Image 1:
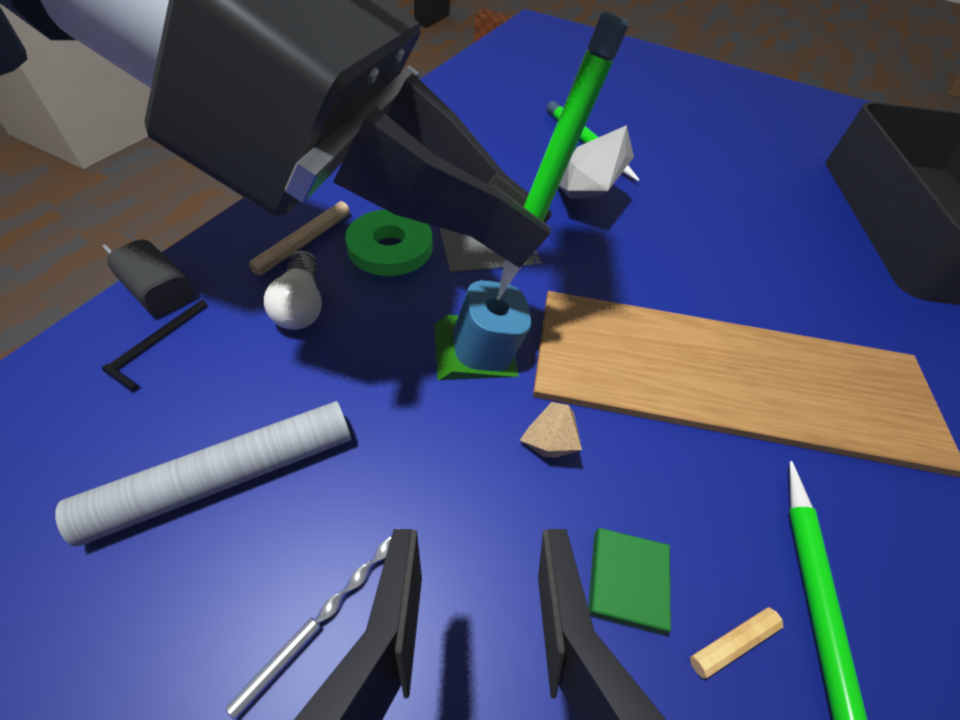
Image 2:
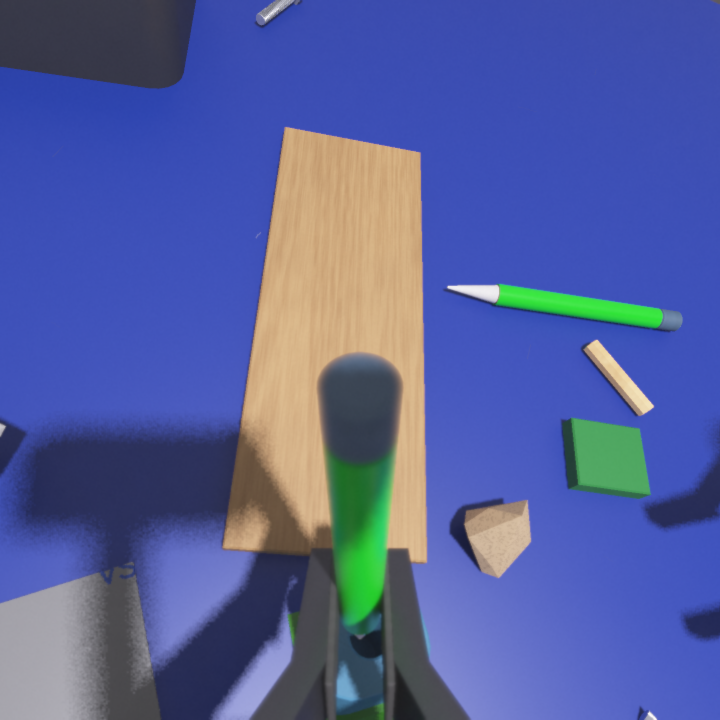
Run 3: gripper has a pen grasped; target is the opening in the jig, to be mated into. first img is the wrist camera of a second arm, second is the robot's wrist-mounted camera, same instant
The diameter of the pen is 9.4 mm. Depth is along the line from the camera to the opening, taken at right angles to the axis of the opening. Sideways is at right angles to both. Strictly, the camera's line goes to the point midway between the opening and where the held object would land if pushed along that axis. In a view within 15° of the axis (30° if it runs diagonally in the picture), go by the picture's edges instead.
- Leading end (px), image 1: x=498, y=299
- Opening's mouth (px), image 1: x=498, y=305
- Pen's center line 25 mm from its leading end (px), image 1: x=517, y=252
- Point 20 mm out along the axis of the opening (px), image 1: x=512, y=273
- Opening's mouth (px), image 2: x=370, y=635
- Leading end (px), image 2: x=359, y=637
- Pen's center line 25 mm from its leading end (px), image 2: x=359, y=609
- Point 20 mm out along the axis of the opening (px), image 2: x=383, y=615
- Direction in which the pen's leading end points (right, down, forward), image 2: [0.00, 0.64, 0.77]
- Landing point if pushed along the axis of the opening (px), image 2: x=359, y=638
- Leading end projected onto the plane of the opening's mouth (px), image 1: x=497, y=300
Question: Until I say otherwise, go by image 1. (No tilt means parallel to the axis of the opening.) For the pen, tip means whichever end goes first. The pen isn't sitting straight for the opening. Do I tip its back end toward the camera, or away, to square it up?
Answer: Toward
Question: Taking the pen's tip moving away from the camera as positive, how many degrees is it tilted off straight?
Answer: -8°
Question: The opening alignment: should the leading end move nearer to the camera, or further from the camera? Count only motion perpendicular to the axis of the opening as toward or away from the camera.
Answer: Nearer
